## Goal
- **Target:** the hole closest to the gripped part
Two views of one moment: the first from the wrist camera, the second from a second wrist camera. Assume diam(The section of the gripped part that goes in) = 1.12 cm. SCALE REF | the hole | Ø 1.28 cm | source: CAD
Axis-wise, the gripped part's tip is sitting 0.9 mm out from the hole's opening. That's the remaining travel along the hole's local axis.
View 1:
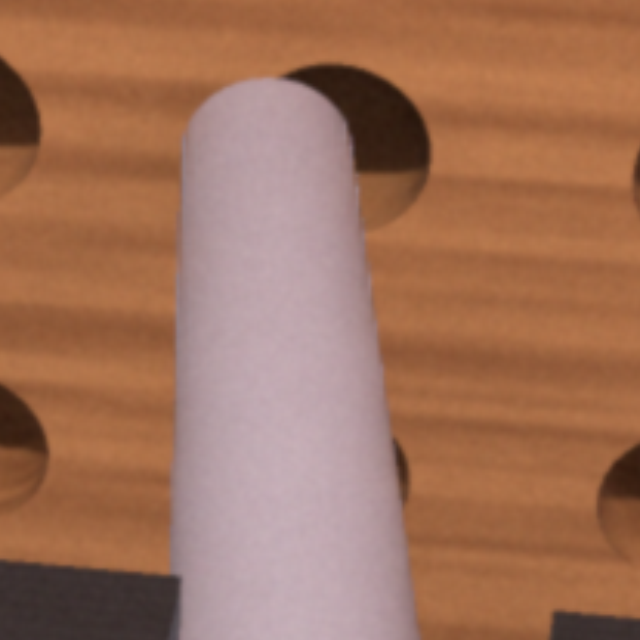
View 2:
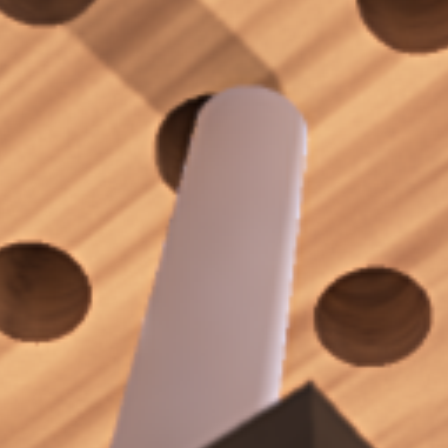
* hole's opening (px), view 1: [334, 151]
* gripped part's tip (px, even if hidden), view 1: [266, 149]
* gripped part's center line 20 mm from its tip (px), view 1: [275, 314]
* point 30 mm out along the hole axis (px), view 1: [283, 415]
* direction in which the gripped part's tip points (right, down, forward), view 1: [-0.06, -0.42, 0.90]
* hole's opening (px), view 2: [216, 151]
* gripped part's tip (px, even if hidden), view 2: [251, 131]
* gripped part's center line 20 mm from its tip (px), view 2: [230, 244]
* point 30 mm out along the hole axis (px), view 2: [214, 309]
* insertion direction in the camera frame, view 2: [0.03, -0.44, 0.90]
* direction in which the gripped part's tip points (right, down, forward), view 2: [0.14, -0.52, 0.84]
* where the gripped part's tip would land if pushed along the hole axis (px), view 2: [251, 127]
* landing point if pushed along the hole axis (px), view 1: [267, 142]
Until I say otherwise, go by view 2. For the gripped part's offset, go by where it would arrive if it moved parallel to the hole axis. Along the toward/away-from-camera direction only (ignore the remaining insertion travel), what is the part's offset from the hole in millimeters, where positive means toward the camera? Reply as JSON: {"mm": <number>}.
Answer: {"mm": 2.6}
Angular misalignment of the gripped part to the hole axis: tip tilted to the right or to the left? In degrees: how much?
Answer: 6° right
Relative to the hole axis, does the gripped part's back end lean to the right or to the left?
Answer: left
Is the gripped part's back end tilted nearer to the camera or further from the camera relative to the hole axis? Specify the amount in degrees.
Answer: 5° further
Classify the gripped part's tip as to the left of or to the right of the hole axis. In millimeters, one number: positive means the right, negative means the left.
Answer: +3.6
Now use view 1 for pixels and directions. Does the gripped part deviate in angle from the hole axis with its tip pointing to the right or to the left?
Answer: left
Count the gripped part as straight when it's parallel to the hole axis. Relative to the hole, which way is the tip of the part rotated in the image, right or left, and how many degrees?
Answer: Left, 8 degrees
